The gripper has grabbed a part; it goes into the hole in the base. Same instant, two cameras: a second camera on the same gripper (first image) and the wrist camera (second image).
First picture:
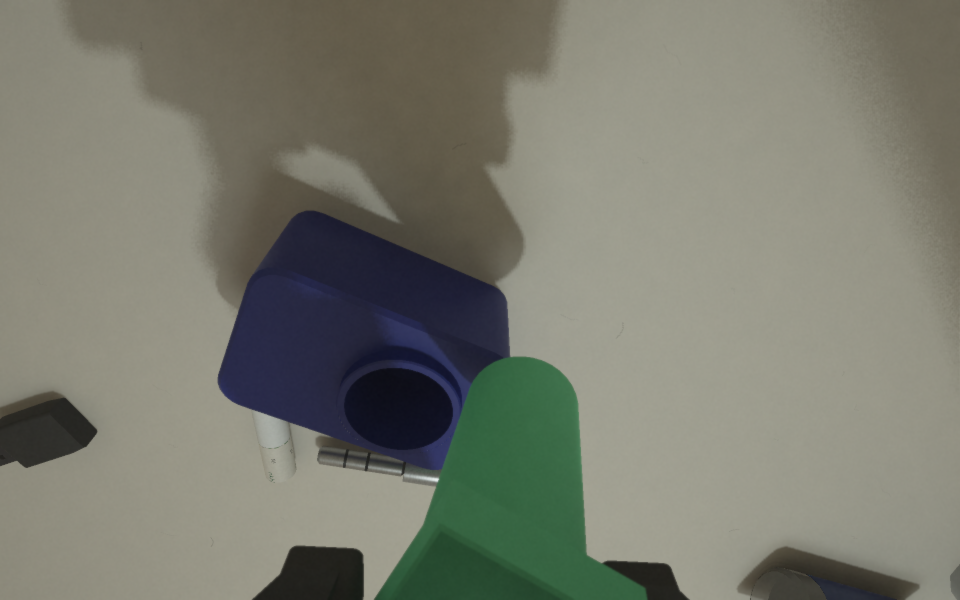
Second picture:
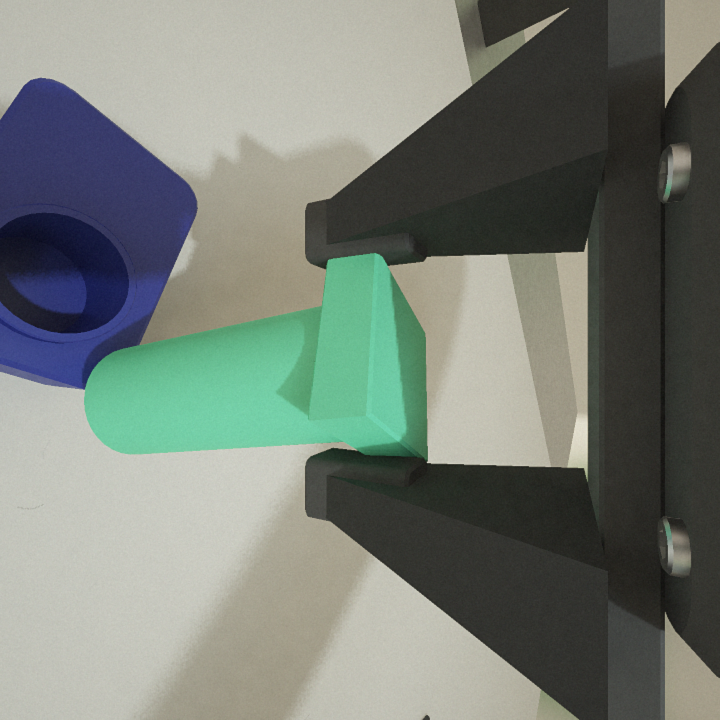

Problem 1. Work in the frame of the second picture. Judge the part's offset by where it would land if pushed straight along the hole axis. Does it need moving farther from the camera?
No.
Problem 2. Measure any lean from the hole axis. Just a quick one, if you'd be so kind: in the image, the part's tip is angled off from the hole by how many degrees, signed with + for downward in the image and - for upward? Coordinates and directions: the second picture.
+6°
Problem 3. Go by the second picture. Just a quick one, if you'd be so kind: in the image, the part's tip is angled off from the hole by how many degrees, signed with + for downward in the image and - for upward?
+6°
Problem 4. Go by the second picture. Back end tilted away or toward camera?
away
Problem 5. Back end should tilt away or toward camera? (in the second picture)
toward
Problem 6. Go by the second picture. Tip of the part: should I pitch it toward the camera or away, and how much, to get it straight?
Away, 15°
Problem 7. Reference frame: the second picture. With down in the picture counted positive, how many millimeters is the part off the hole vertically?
30.7 mm
